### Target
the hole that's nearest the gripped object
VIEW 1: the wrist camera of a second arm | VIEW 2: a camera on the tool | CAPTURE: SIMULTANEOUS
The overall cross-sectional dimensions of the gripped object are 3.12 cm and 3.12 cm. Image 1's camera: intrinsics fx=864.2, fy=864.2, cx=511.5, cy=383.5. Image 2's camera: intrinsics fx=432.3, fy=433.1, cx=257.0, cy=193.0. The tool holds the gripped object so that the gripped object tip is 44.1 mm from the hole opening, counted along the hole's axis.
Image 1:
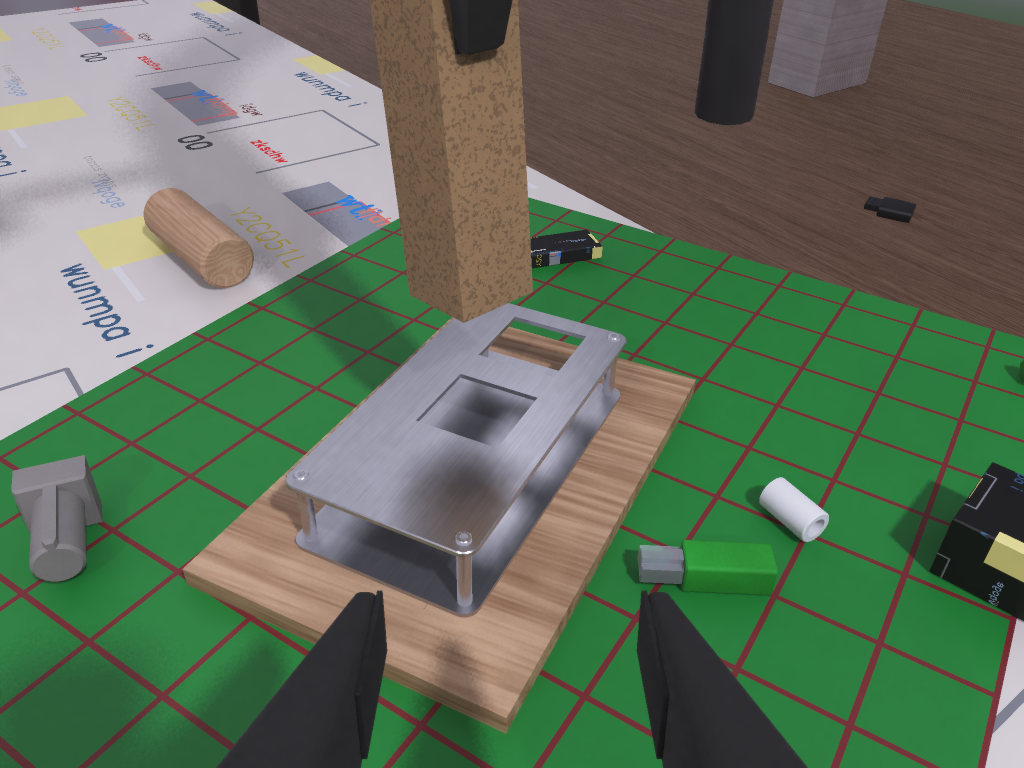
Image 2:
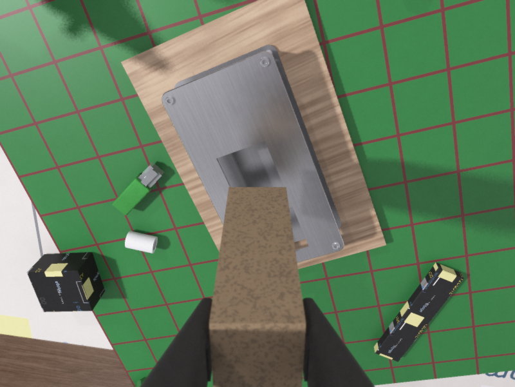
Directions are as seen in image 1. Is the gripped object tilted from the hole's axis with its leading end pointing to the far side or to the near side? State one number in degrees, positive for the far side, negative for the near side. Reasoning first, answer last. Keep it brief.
If it were straight, the gripped object would be seen about 60° from end-on
It's seen about 64° from end-on
Its rear end leans 64 - 60 = 4° to the far side, so its leading end points to the near side
Answer: -4
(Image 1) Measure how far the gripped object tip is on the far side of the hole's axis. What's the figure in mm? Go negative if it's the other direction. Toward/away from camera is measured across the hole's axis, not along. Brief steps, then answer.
Image 1: leading end at [471, 293], hole at [477, 408]
Image 2: leading end at [257, 212], hole at [250, 173]
Let g be the gap along the axis, d the offset away from image 1's camera, and s the offset to the right in image 1
s ≈ -2.3 mm
In image 1 it looks 41.0 mm out along the axis: 0.79 g + 0.61 d = 41.0
In image 2 it looks 10.1 mm across the axis (right is positive): 0.92 d - 0.4 s = 10.1
Solving: g = 44.2 mm, d = 10.0 mm
Answer: 10.0
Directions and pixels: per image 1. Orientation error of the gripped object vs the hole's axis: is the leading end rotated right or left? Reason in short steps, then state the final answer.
Leading end at [471, 293]
50 mm back along its center line: [457, 154]
If it were straight, that would be at [469, 158]
The difference has a component of 12.1 px left
At about 3.1 px/mm, that's 12.1 / 3.1 = 3.9 mm
Its rear end leans asin(3.9 / 50) = 4° that way, so its leading end points right
Answer: right
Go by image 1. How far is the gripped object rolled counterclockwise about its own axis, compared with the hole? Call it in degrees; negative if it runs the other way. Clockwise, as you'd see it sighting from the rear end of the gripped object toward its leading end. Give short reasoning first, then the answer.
Across its leading end, its midline runs from [435, 308] to [504, 279]
Matched to the hole, that would run from [449, 312] to [491, 275]
So it's rolled about 22° clockwise
Answer: -22
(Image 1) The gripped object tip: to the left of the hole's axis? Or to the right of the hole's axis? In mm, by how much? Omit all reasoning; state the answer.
left, 2.3 mm
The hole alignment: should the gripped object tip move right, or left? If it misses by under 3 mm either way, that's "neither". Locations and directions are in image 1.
neither
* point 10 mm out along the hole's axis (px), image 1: [477, 387]
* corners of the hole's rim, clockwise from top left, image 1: [460, 373], [537, 397], [497, 448], [415, 420]
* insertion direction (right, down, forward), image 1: [-0.02, 0.81, 0.59]
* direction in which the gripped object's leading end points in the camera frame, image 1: [0.06, 0.85, 0.53]
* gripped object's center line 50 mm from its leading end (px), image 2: [257, 264]
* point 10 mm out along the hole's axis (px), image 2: [248, 179]
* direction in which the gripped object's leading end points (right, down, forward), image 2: [0.00, -0.43, 0.90]
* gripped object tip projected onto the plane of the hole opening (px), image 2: [264, 180]
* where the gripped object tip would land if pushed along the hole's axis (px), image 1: [471, 393]
